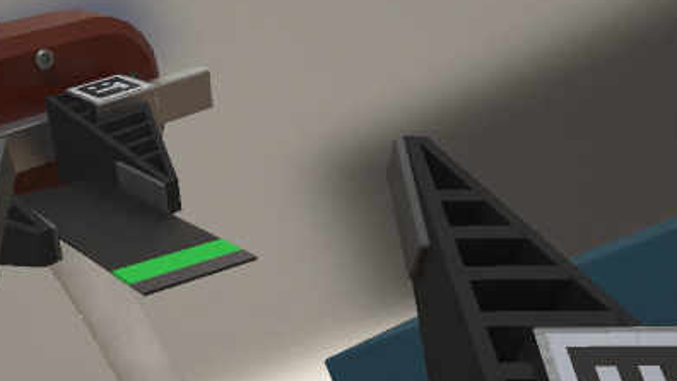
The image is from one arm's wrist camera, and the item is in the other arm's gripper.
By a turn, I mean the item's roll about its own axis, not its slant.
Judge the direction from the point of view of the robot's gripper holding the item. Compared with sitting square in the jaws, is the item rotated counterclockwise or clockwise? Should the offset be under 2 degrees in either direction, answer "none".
Counterclockwise

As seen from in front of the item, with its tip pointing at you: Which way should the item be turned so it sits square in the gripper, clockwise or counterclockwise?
Counterclockwise

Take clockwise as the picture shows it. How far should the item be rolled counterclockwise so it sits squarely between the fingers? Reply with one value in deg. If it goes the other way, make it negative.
8.0
